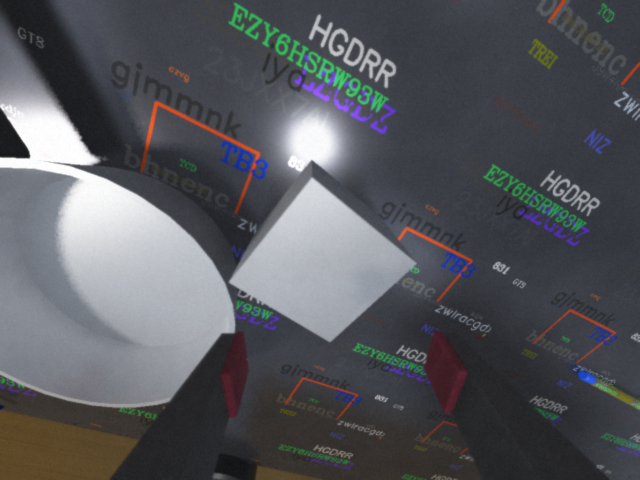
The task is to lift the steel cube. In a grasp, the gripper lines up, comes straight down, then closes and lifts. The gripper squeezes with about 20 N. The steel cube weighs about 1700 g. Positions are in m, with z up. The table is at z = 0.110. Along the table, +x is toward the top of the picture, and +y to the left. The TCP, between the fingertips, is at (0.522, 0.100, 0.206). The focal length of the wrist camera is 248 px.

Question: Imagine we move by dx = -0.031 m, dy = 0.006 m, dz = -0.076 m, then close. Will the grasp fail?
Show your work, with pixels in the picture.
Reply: Open fingertips: (271, 289) and (361, 289)
Their height above the table: 0.019 m
Way in: clear.
The fingers overlap it by 0.041 m from their tips.
They meet a corner or a slope.
That's too steep for friction to hold.
Answer: Yes

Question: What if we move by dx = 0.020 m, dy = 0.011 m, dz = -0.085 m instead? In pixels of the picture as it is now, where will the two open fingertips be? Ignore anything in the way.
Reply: (257, 211) and (356, 213)

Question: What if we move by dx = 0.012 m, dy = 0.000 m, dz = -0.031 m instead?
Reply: (261, 269) and (401, 270)

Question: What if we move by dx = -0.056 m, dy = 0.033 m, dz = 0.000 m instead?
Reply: (183, 451) and (327, 447)

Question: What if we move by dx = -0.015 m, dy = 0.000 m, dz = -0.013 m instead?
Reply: (259, 351) and (407, 350)
